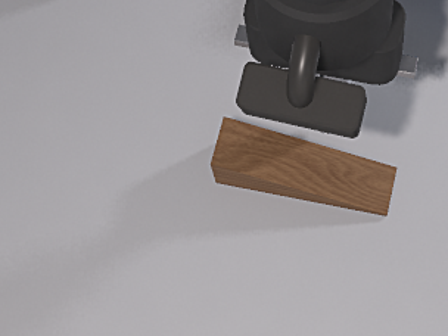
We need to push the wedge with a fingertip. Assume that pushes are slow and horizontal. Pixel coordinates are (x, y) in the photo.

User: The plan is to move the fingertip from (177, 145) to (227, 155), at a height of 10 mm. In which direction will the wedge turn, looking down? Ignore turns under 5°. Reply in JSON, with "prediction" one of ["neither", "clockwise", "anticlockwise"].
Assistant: {"prediction": "neither"}
